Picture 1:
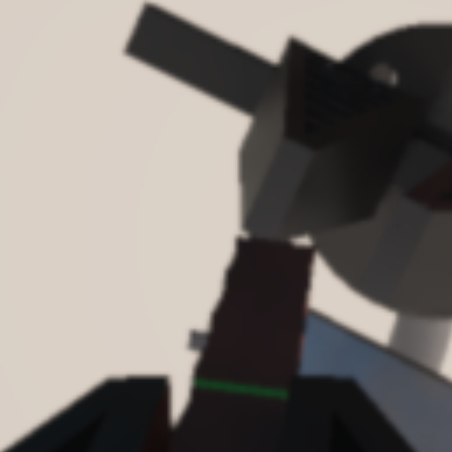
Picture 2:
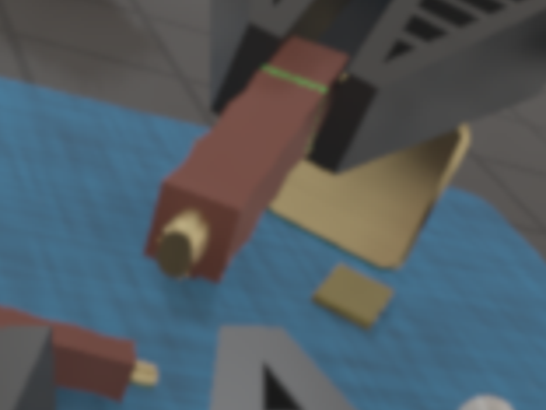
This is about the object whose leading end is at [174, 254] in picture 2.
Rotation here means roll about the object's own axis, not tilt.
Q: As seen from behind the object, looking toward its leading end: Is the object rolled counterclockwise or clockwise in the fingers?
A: clockwise
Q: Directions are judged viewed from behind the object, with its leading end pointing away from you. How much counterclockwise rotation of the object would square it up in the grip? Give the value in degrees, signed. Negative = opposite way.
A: 8
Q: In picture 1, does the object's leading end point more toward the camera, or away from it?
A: away
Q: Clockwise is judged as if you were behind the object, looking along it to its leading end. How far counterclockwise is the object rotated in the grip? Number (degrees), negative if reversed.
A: -8
